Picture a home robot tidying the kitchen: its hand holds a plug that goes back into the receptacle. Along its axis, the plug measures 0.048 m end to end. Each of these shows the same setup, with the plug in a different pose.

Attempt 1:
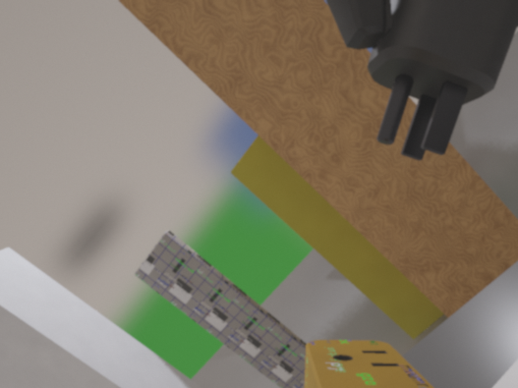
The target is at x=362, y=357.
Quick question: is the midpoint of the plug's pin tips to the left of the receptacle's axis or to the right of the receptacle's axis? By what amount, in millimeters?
right, 6.8 mm

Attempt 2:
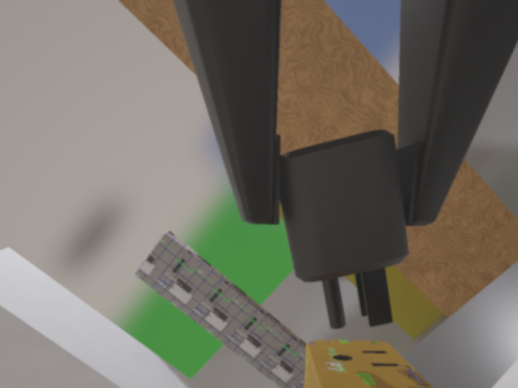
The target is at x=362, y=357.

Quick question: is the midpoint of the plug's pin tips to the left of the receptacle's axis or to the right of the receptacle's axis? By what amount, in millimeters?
left, 1.8 mm

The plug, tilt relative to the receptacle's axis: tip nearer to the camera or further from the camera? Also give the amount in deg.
further, 4°

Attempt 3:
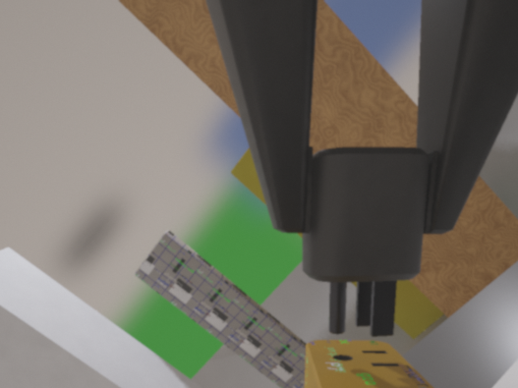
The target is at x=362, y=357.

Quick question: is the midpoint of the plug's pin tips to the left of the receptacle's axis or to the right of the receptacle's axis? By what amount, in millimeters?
left, 2.3 mm

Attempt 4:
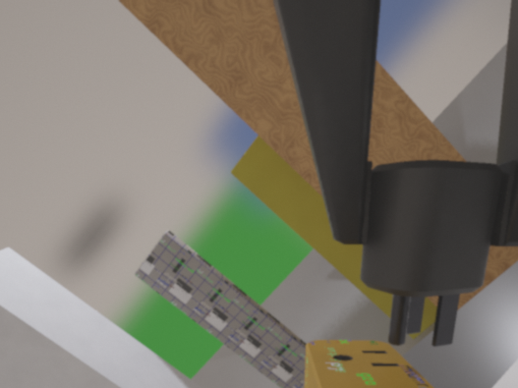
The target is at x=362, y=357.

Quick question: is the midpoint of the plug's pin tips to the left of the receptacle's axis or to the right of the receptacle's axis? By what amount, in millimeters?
right, 13.8 mm

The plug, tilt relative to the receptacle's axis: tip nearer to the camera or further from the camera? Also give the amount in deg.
further, 3°

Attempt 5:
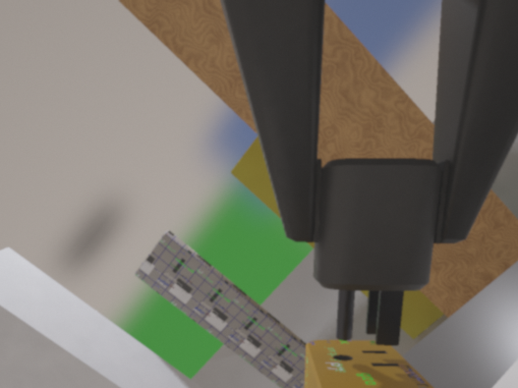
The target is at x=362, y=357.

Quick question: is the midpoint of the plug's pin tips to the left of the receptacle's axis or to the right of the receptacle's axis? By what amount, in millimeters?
0.0 mm

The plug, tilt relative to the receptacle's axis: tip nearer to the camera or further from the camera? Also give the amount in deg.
0°

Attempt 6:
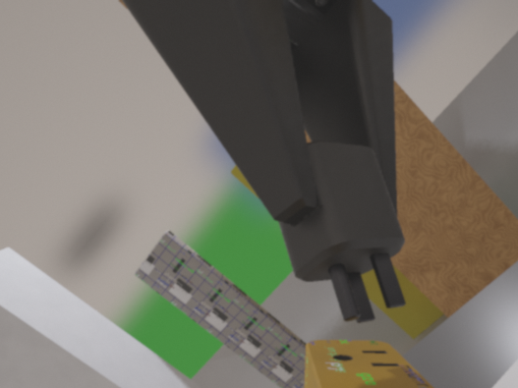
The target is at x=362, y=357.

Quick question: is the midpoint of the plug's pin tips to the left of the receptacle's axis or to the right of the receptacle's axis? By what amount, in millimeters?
right, 0.8 mm

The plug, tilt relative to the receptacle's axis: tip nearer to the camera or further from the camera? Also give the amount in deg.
nearer, 21°

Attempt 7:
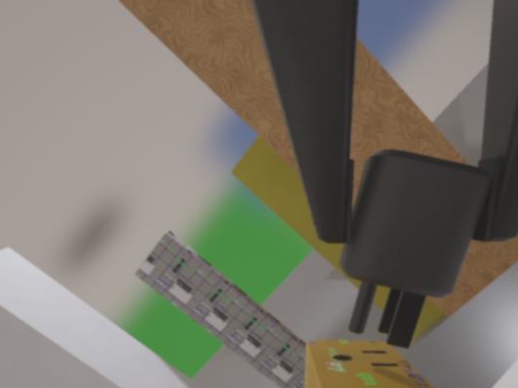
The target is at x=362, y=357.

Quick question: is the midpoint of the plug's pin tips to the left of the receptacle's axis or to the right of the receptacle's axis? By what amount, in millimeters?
right, 3.1 mm

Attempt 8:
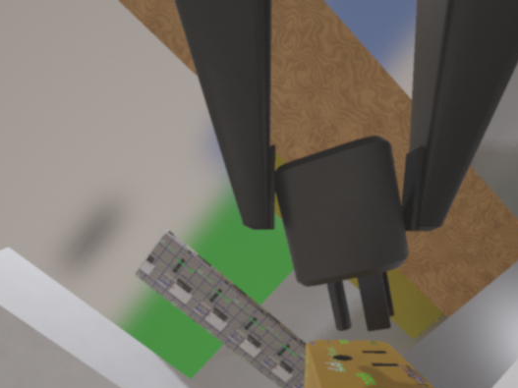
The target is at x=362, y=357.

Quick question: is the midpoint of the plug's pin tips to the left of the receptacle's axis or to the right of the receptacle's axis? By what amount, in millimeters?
left, 0.2 mm
